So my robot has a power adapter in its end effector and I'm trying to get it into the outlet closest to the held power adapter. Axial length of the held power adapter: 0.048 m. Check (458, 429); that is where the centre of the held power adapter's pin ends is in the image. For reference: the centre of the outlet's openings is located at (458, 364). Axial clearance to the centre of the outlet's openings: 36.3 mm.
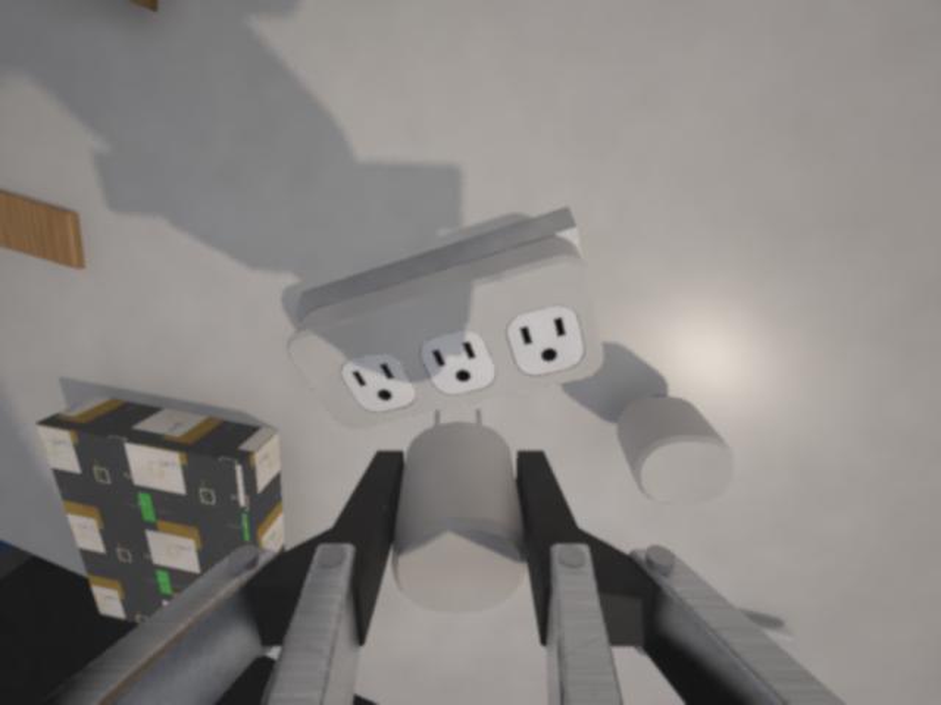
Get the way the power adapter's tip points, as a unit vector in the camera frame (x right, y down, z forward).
[-0.04, -0.51, 0.86]
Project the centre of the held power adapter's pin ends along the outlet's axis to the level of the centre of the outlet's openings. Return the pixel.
(465, 364)
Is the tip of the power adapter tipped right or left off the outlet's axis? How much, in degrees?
Left, 4 deg
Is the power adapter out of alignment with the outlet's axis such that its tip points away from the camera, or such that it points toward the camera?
Away
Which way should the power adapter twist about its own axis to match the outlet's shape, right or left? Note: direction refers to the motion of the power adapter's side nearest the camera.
Left
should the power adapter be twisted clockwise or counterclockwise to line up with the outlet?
counterclockwise
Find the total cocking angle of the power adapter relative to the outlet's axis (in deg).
6 deg
